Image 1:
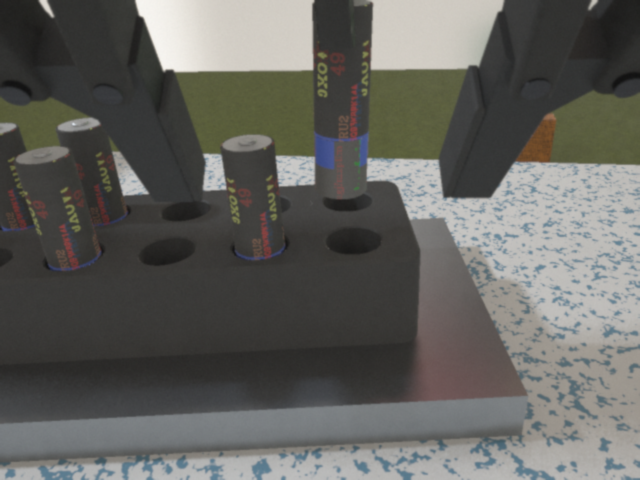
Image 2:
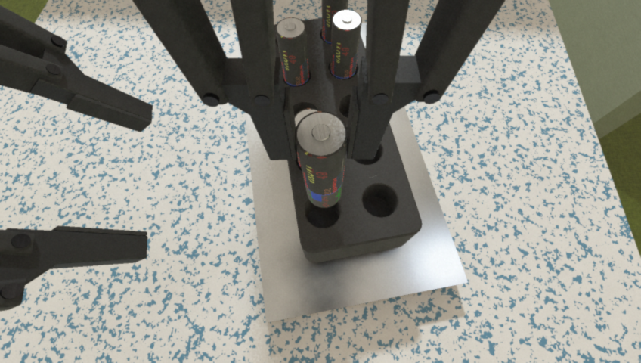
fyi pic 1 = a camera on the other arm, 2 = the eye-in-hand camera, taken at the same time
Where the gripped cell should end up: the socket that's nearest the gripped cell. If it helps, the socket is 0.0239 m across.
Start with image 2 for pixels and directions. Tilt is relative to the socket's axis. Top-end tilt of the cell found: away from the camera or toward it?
The top end is tilted 3° toward the camera.
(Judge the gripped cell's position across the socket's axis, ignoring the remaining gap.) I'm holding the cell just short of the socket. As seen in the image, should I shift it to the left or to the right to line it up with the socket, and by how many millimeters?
To the left, 1 mm
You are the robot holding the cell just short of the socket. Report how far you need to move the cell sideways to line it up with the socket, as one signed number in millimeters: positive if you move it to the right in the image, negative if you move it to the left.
-1 mm
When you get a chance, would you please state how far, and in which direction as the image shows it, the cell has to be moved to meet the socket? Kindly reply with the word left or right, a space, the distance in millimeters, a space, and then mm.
left 1 mm
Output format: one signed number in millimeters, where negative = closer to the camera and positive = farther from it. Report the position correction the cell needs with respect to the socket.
-5
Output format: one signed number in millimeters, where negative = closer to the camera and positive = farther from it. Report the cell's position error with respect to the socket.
5
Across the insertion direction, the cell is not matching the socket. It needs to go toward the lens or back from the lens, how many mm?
Toward the lens, 5 mm.
